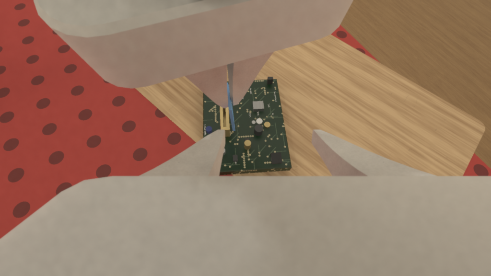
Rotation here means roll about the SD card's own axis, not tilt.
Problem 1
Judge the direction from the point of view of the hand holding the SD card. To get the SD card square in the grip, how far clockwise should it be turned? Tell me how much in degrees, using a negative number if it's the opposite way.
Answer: -11

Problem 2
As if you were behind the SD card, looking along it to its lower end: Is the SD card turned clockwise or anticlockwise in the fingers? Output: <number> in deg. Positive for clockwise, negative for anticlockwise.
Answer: 11

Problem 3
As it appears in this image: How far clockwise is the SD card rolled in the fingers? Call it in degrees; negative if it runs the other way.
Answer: 11
